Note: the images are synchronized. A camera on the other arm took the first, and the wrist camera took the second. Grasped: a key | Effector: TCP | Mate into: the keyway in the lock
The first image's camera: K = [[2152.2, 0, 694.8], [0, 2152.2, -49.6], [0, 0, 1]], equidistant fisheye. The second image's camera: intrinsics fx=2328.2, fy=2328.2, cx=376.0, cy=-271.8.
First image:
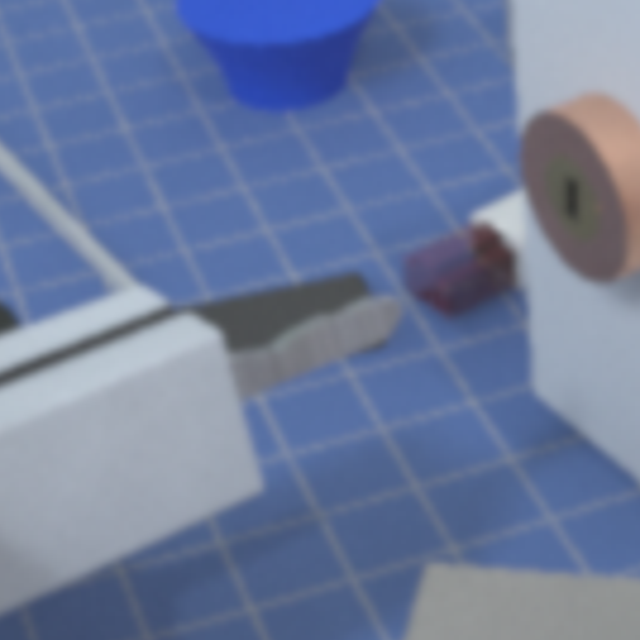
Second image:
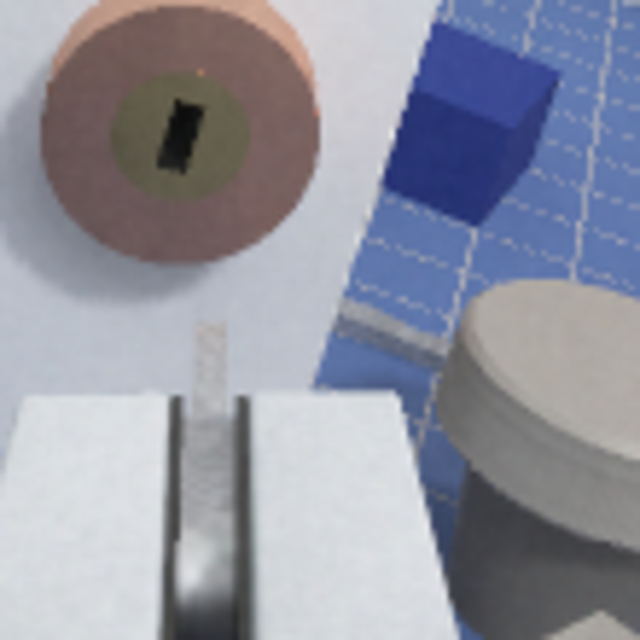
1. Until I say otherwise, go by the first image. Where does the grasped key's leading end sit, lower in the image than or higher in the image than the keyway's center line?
lower
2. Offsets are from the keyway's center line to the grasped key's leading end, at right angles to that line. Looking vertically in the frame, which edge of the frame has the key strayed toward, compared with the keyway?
The bottom edge
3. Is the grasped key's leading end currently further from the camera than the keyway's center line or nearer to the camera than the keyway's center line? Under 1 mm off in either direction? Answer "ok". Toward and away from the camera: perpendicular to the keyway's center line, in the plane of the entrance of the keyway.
nearer
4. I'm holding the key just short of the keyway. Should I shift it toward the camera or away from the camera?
I should shift it away from the camera.
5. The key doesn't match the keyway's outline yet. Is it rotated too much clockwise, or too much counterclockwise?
It's rotated too much counterclockwise.
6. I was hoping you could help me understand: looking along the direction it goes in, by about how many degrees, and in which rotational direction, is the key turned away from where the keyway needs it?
16° counterclockwise
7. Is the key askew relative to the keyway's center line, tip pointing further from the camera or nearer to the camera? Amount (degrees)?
0°
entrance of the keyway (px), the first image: [572, 198]
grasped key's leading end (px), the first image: [397, 305]
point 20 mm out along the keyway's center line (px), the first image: [444, 252]
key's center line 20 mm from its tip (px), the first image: [256, 364]
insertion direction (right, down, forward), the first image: [0.78, -0.28, 0.56]
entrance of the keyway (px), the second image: [180, 136]
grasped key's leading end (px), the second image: [210, 332]
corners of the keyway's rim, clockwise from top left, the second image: [175, 99], [206, 107], [185, 174], [154, 166]
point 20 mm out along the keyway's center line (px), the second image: [175, 240]
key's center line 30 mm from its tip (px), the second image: [207, 567]
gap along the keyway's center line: 29.3 mm
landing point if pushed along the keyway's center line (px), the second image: [212, 168]
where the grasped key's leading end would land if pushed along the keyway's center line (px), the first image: [588, 223]
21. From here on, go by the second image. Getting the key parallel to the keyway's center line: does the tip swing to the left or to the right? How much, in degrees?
0°
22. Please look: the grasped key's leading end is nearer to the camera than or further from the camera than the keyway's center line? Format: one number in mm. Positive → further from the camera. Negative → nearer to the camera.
2.9
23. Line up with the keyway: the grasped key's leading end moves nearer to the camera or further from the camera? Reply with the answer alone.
nearer
